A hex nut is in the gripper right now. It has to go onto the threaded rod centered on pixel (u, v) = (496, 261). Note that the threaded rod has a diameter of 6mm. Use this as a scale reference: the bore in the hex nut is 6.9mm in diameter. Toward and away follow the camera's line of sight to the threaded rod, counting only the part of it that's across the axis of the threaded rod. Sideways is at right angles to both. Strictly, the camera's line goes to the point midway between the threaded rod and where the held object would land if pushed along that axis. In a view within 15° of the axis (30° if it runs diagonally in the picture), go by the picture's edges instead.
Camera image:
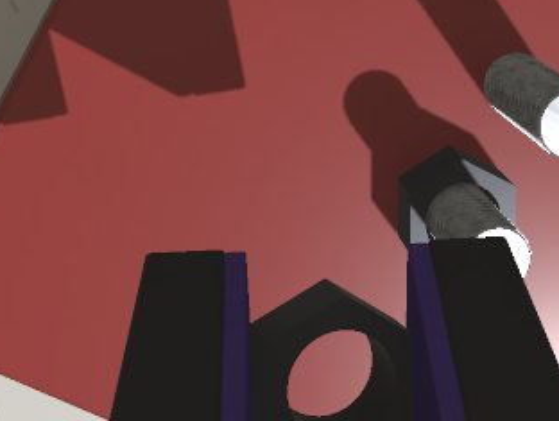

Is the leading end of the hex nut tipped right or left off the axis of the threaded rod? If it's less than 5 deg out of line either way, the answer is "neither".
left

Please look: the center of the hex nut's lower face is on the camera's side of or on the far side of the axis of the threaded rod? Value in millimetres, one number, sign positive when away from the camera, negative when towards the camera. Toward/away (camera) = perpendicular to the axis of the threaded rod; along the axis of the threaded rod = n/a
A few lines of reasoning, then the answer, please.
Leading end at (321, 362), threaded rod at (496, 261)
Gap along the axis ≈ 15.7 mm
Pushed straight on, it lands at (289, 270)
Its miss has a component of 99.1 px towards the camera
Scale that way ≈ 11.79 px/mm
Offset = 99.1 / 11.79 = 8.4 mm
Answer: -8.4

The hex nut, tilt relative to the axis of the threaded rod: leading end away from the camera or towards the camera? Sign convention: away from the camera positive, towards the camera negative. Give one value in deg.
6
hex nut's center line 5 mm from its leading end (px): (342, 386)
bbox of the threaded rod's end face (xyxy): [462, 226, 531, 295]
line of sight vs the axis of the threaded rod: 28 deg
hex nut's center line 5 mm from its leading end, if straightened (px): (334, 400)
